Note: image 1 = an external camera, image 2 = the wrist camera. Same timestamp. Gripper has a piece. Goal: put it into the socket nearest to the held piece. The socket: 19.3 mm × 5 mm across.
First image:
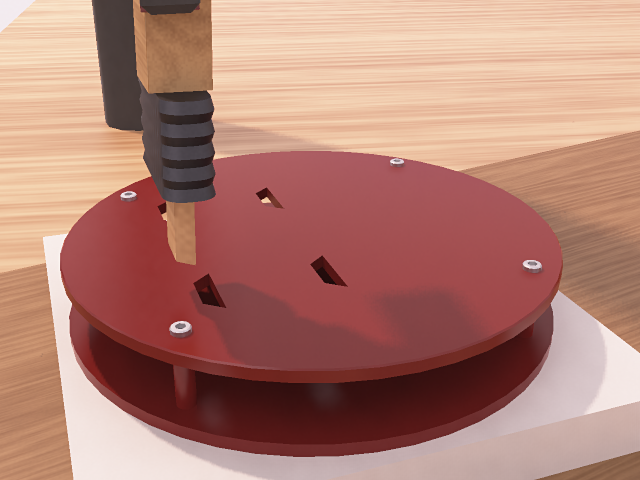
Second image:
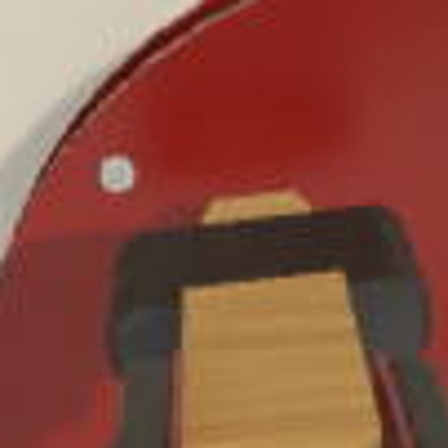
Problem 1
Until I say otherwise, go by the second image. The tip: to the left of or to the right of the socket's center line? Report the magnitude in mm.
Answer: Right, 2 mm
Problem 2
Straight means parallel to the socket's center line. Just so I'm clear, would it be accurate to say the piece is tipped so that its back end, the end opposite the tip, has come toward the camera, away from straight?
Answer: No
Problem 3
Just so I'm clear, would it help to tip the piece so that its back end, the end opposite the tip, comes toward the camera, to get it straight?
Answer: Yes
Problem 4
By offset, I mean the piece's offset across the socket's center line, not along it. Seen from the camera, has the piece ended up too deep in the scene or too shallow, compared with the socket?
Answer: Too shallow
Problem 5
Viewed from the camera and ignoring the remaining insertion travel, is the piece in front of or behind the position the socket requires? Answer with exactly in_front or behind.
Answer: in_front
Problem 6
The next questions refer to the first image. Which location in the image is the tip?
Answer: (180, 251)
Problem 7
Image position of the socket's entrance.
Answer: (207, 291)
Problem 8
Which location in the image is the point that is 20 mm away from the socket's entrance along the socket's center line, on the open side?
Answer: (203, 219)
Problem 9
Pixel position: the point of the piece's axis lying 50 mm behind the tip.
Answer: (172, 48)
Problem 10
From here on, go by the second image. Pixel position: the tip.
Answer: (255, 209)
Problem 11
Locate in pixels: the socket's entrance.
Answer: (242, 226)
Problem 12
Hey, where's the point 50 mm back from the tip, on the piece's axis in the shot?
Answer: (273, 371)
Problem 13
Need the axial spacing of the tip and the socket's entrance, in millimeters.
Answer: 11 mm
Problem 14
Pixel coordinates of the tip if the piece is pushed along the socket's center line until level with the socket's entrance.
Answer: (252, 185)
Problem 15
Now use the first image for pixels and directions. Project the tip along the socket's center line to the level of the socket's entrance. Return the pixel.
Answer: (183, 291)
